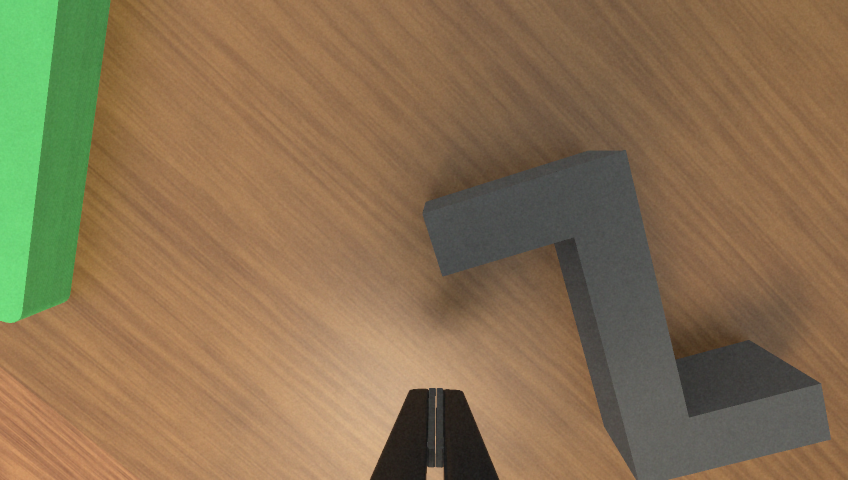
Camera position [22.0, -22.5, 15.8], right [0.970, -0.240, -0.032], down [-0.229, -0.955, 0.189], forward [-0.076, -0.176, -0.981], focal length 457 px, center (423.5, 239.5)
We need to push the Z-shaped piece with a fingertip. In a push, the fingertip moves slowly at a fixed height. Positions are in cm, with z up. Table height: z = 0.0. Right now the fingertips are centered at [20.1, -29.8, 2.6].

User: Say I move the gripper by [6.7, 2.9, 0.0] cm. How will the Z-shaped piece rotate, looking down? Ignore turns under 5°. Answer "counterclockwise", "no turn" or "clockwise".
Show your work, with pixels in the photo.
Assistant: The push goes from [436, 396] to [633, 263].
In the photo, it goes mostly right.
The center of mass is at [613, 311]. Projected to the push's height, it's at [626, 323].
The push's line passes above the center of mass.
Pushing right, above the center of mass, turns it clockwise.
Answer: clockwise

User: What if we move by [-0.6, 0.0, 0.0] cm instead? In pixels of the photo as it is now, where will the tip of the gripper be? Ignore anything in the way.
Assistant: [418, 400]

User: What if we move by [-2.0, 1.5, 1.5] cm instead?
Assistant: [354, 392]

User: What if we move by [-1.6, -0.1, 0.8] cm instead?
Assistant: [385, 422]

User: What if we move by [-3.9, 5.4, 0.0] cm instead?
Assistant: [269, 261]

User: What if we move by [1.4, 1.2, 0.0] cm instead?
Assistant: [470, 353]

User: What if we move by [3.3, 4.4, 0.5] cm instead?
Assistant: [514, 242]
